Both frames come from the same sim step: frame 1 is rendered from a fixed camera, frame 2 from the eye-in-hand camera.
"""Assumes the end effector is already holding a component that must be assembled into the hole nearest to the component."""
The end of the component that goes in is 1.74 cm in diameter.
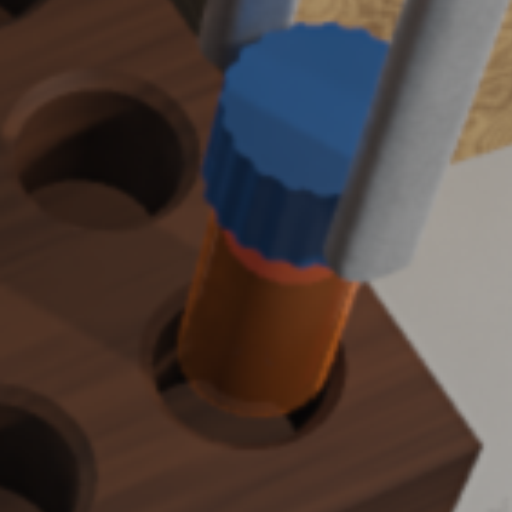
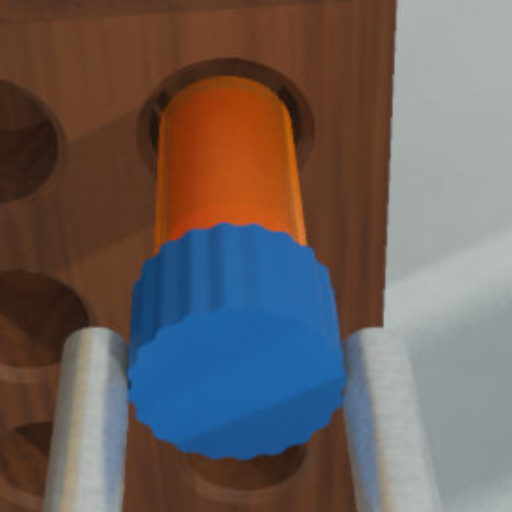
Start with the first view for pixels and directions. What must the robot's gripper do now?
It's lined up and straight, so slide it straight in.
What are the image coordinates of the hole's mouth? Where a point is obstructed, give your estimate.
(242, 360)
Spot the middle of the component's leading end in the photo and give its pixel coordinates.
(251, 356)
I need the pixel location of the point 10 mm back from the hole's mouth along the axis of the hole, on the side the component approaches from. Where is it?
(257, 312)
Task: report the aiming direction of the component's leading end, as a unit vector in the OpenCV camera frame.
[0.02, 0.43, 0.90]
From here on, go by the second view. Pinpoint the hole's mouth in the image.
(225, 136)
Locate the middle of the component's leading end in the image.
(225, 129)
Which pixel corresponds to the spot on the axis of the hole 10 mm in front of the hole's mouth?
(227, 180)
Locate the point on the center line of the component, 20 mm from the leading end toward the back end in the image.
(229, 223)
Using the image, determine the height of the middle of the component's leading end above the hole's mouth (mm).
0
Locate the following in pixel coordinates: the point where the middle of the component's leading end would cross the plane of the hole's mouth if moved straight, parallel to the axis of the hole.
(225, 128)
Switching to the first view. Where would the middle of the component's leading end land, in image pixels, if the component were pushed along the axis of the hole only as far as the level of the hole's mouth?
(251, 356)
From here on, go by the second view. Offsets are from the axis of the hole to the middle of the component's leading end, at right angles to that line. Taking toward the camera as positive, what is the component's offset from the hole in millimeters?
1 mm
